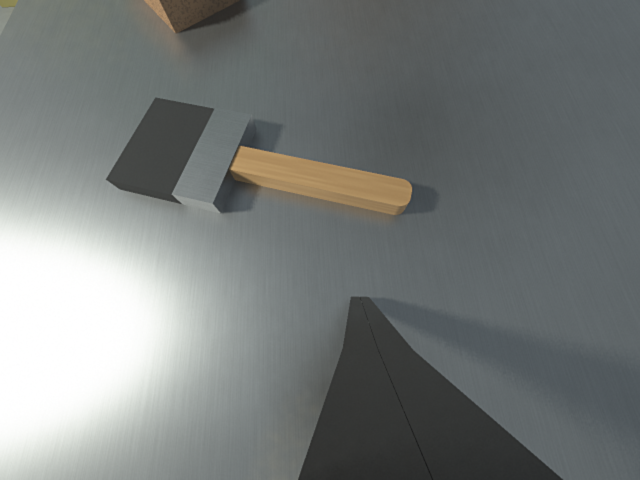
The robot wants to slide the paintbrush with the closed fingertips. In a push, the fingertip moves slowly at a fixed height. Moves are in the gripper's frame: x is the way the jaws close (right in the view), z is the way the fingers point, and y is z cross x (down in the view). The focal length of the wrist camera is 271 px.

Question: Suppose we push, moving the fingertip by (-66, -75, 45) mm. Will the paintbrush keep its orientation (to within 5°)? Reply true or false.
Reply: false

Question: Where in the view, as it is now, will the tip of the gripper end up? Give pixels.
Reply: (253, 160)

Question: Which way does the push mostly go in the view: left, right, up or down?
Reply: up
